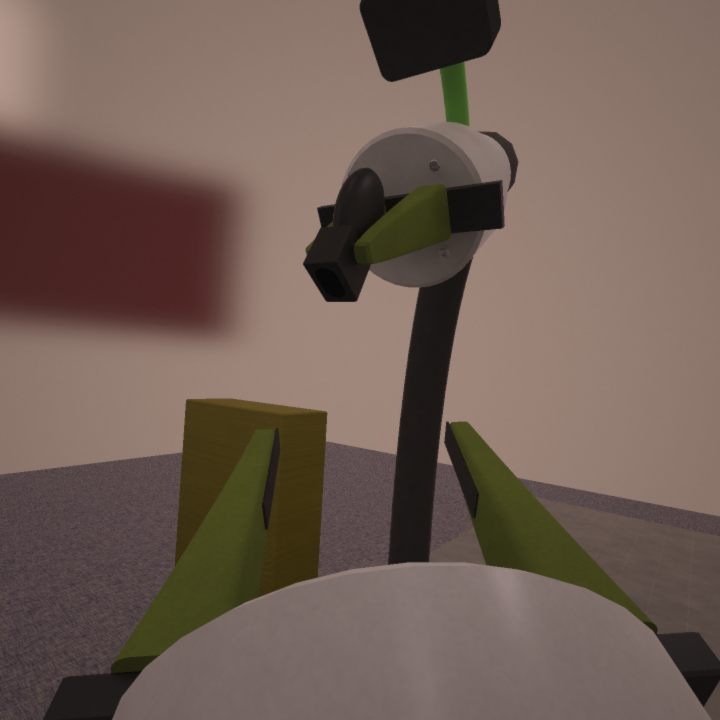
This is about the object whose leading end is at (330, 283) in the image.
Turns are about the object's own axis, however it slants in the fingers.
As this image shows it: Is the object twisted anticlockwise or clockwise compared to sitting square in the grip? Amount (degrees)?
1.4° clockwise
